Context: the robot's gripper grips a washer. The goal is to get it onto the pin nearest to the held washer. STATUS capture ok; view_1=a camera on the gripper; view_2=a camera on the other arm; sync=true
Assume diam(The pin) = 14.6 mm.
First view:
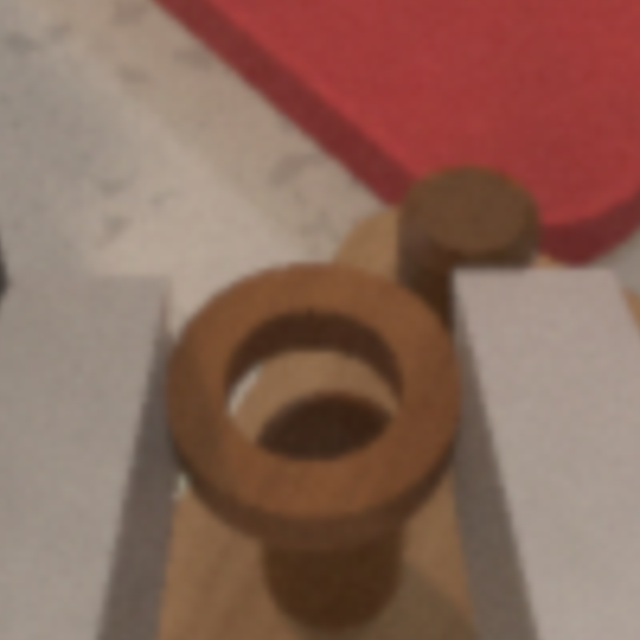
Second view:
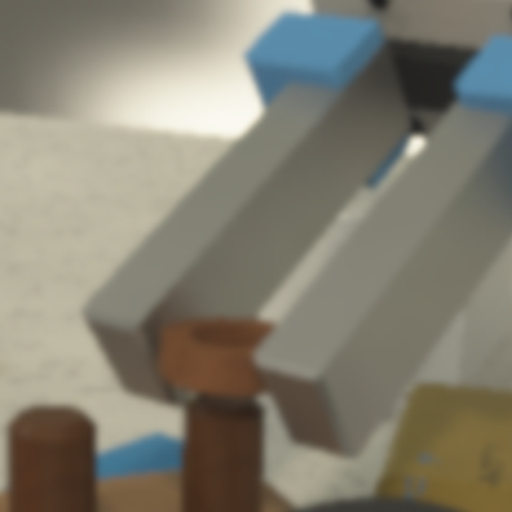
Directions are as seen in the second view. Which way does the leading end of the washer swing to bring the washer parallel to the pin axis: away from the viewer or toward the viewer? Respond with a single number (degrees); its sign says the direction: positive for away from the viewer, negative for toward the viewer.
0
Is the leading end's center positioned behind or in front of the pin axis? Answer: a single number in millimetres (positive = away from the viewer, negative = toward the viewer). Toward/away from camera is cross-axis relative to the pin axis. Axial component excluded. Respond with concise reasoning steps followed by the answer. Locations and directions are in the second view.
The second view: leading end at [232, 374], pin at [224, 397]
The first view: leading end at [313, 423], pin at [332, 448]
Let g be the gap along the axis, d the offset away from the second view's camera, and s the offset to the right in the second view
s ≈ 1.3 mm
In the second view it looks 4.0 mm out along the axis: 0.95 g + 0.31 d = 4.0
In the first view it looks 2.2 mm out along the axis: 0.48 g - 0.67 d - 0.57 s = 2.2
Solving: g = 4.6 mm, d = -1.1 mm
Answer: -1.1
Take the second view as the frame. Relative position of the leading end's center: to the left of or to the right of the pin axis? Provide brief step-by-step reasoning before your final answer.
Leading end at [232, 374], pin at [224, 397]
Gap along the axis ≈ 4.6 mm
Pushed straight on, it lands at [232, 399]
Its miss has a component of 7.3 px to the right
Scale that way ≈ 5.76 px/mm
Offset = 7.3 / 5.76 = 1.3 mm
Answer: Right
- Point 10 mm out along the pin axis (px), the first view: [332, 392]
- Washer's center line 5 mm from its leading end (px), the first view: [313, 394]
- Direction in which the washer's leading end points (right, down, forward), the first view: [-0.03, 0.70, 0.71]
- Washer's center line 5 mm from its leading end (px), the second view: [233, 346]
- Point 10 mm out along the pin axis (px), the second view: [226, 342]
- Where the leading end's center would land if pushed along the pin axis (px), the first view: [313, 448]
